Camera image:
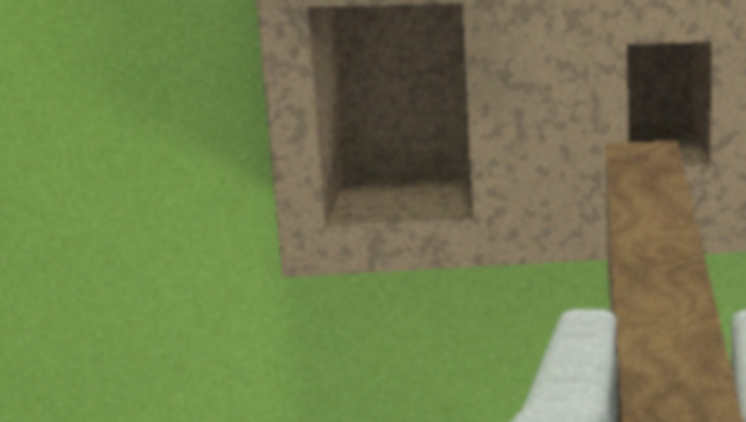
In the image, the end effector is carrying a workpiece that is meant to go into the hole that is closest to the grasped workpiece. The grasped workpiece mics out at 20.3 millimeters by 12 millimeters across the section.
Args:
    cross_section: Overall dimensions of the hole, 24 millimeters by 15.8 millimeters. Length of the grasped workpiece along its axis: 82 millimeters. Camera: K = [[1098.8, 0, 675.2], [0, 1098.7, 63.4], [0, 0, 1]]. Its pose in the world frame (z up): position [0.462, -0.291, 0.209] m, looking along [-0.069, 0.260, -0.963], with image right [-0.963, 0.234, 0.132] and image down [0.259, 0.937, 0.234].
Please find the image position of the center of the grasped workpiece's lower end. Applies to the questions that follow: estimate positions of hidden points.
[641, 196]
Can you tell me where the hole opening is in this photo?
[669, 105]
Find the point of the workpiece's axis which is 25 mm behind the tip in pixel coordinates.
[650, 265]
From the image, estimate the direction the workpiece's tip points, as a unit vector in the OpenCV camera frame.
[-0.08, -0.29, 0.95]
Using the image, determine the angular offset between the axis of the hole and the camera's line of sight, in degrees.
17
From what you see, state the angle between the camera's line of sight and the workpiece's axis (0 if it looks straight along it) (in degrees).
24
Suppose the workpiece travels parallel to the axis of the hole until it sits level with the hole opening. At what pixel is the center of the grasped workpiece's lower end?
[630, 158]
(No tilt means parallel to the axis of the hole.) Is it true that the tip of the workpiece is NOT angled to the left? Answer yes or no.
yes
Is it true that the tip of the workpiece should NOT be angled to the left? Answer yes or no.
no
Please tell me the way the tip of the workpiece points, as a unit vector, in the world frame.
[-0.06, -0.05, -1.00]
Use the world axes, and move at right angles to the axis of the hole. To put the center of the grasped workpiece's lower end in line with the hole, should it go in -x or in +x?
-x
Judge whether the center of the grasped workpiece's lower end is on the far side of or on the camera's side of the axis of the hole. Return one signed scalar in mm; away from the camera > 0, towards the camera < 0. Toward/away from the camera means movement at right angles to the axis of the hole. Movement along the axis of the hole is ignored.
6.9
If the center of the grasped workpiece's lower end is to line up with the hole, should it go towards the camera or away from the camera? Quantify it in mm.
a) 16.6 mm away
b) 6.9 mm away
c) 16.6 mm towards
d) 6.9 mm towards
d
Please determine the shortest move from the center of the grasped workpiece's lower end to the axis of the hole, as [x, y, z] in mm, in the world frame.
[-9.6, -7.9, 0.0]
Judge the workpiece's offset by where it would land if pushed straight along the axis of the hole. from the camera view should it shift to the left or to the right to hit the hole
to the right
